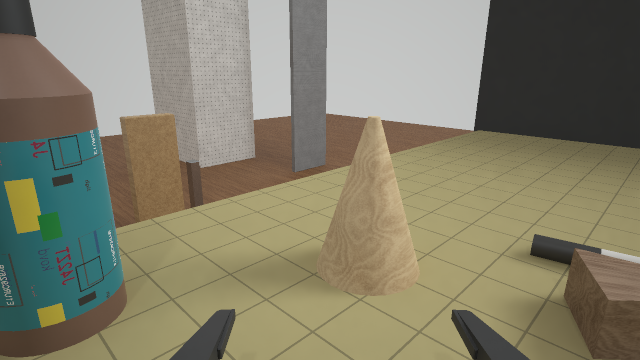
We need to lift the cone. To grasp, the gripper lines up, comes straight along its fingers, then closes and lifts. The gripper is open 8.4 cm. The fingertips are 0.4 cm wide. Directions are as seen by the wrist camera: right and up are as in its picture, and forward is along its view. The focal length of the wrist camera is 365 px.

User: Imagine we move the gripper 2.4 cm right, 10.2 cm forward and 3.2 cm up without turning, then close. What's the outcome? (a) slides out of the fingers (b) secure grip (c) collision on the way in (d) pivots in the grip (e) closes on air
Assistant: b

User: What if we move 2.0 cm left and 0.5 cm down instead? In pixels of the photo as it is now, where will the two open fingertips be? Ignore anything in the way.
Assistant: (183, 325) and (399, 325)

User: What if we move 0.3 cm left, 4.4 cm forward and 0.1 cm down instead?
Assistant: (249, 283) and (414, 283)

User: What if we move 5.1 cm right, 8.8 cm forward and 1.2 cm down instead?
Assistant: (349, 281) and (483, 282)

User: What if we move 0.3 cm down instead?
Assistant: (235, 321) and (451, 321)
